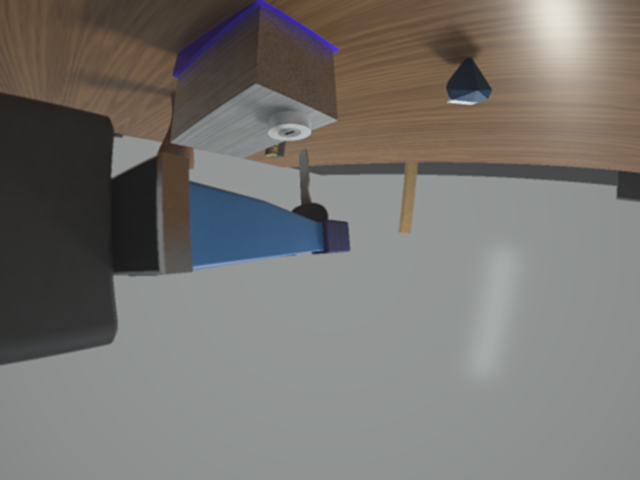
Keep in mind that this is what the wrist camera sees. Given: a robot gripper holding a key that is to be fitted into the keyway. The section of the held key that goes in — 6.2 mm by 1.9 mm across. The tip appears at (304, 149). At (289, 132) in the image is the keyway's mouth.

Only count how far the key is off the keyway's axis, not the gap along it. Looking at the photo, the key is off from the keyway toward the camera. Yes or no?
No
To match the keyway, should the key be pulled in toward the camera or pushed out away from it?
Pulled in
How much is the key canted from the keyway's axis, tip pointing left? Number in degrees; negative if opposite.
1
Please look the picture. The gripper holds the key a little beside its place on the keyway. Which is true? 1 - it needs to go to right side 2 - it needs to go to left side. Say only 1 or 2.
2
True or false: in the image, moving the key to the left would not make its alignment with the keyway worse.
True
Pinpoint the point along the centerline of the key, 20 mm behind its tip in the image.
(306, 183)
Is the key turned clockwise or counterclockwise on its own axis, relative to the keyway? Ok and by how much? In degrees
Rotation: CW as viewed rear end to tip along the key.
Unclear from this view: somewhere between 33° clockwise and 8° counterclockwise. A closer look or another angle would help.
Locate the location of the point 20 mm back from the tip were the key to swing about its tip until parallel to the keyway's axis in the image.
(305, 184)
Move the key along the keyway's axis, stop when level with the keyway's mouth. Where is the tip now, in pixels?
(304, 138)
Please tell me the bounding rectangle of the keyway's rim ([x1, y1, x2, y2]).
[283, 130, 295, 135]
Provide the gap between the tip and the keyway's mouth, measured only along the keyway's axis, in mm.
6
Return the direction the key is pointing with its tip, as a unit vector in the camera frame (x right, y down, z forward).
[-0.06, -0.98, 0.16]
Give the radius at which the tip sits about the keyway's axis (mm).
11
